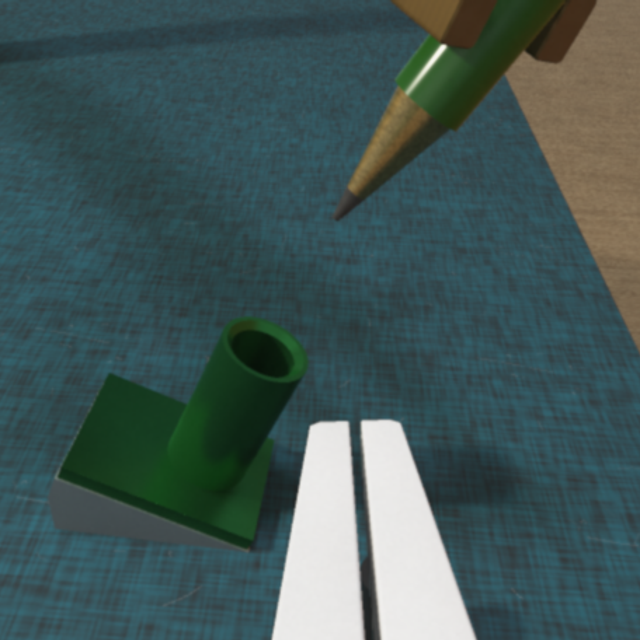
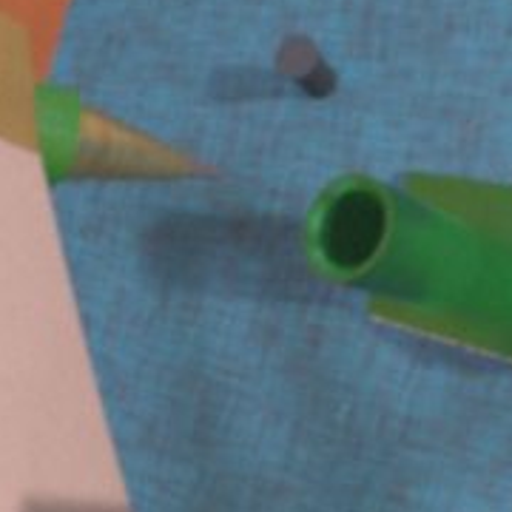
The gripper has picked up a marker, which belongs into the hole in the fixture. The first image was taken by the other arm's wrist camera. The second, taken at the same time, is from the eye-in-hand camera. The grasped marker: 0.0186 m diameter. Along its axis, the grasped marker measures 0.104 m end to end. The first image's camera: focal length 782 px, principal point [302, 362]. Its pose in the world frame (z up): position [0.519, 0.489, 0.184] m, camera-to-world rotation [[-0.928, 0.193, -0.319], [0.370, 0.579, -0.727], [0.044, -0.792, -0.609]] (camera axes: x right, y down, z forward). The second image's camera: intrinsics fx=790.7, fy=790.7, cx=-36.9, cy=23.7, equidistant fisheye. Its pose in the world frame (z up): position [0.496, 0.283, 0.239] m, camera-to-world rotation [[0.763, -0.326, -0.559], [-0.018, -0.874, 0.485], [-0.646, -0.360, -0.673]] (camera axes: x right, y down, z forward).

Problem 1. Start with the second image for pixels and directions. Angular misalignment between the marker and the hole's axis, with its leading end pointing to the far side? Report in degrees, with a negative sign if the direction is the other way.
-10
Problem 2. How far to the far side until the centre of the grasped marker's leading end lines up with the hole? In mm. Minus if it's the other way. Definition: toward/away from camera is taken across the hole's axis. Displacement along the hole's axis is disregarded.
0
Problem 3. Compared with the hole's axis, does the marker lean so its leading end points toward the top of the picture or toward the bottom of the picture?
up
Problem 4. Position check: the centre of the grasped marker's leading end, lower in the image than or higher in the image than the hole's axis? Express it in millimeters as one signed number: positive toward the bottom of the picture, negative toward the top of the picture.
0
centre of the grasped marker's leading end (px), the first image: [335, 219]
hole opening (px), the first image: [266, 348]
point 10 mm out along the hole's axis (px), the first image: [279, 322]
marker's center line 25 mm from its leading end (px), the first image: [399, 139]
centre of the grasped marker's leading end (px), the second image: [218, 173]
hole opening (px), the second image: [346, 226]
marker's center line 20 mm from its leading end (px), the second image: [131, 154]
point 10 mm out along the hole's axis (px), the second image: [322, 216]
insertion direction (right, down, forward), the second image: [0.85, 0.38, 0.36]
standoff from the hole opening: 46 mm
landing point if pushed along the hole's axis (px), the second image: [346, 226]
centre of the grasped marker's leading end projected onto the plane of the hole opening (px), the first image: [265, 348]
